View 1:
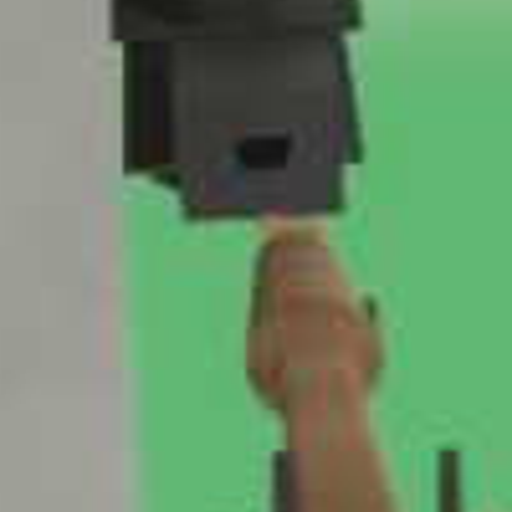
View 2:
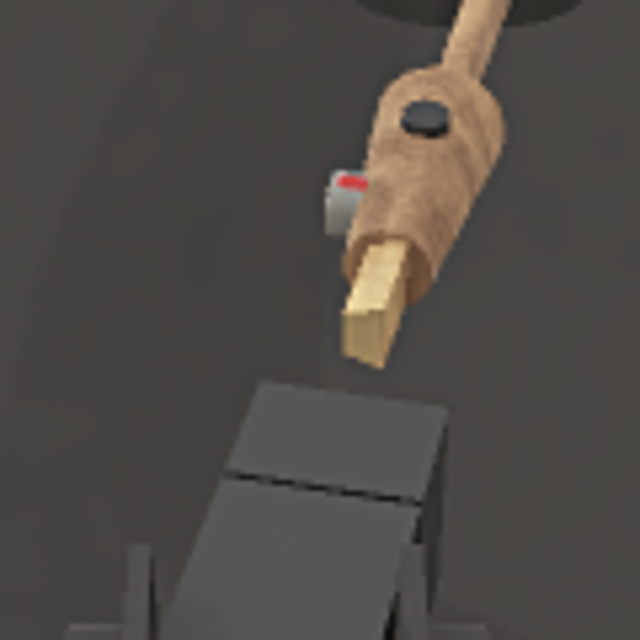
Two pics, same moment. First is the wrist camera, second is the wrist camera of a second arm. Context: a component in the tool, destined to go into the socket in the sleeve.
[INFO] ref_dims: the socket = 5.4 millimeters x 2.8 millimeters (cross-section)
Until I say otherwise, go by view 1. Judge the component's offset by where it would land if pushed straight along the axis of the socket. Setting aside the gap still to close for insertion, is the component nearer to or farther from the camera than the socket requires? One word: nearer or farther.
farther
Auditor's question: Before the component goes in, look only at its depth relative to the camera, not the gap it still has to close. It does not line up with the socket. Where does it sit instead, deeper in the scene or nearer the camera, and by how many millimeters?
Deeper in the scene, 2.1 mm
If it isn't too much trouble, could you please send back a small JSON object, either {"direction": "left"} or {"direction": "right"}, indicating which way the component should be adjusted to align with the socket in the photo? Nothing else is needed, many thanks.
{"direction": "left"}
